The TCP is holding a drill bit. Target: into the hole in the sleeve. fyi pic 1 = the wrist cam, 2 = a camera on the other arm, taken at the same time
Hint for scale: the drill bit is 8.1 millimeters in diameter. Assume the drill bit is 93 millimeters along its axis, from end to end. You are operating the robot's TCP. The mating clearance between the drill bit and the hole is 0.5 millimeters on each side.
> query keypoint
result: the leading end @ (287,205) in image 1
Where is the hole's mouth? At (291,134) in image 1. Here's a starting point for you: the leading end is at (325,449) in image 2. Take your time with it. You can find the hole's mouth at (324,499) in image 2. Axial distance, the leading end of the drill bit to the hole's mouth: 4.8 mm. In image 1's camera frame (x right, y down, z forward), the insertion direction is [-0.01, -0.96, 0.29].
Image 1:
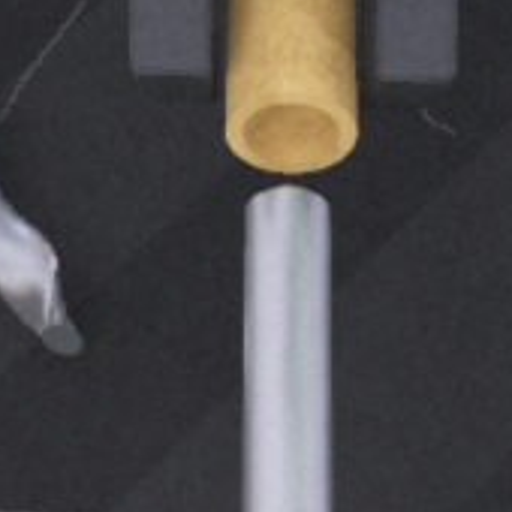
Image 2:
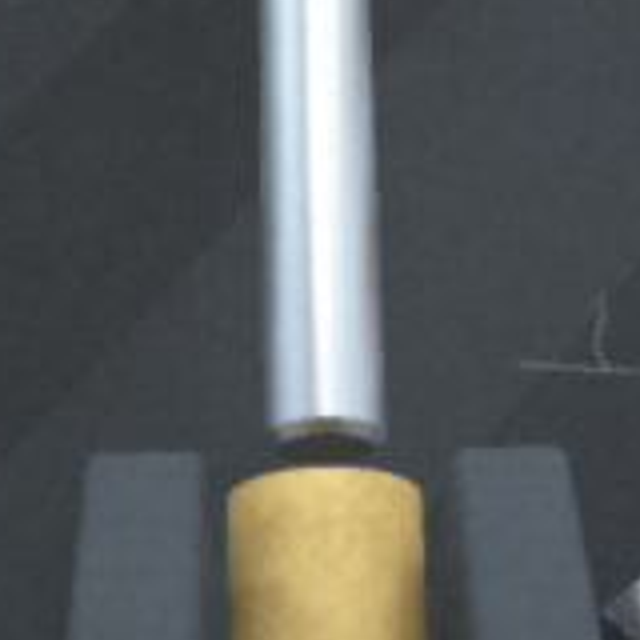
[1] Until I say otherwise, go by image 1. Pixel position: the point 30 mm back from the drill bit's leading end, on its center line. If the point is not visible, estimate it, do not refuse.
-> (287,499)
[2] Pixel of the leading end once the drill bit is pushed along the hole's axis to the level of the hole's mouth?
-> (287,161)
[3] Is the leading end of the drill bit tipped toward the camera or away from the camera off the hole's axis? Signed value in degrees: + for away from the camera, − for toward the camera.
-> 0.0
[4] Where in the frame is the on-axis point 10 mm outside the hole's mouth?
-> (291,228)
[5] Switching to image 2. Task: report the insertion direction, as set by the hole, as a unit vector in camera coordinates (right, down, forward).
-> [0.03, 0.92, -0.39]
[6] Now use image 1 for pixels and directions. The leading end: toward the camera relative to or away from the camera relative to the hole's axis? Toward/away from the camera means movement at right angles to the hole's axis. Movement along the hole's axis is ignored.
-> Away
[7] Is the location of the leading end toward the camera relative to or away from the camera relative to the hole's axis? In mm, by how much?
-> Away, 4.2 mm
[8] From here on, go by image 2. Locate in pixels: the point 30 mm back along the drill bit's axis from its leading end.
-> (315,53)
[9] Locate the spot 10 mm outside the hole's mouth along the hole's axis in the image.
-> (321,352)
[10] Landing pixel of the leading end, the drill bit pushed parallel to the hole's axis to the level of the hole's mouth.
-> (327,519)
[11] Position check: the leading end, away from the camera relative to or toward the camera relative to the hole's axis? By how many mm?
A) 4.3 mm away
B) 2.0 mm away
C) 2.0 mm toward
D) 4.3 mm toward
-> A
